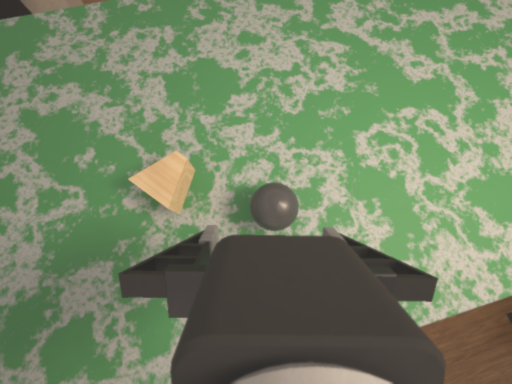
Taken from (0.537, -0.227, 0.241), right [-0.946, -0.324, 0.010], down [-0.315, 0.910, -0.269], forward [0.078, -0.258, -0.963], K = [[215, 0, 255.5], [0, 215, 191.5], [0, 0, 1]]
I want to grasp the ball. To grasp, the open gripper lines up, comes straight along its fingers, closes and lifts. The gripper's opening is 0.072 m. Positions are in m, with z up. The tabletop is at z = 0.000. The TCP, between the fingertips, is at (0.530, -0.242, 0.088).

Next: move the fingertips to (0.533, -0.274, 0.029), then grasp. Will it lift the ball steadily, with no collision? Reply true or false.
true

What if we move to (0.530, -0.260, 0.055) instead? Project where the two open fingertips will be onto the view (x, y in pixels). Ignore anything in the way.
(232, 216) and (315, 217)

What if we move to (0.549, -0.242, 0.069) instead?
(199, 227) and (290, 229)

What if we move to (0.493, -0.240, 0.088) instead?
(268, 254) and (373, 256)

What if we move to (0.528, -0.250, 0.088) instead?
(225, 224) and (327, 225)
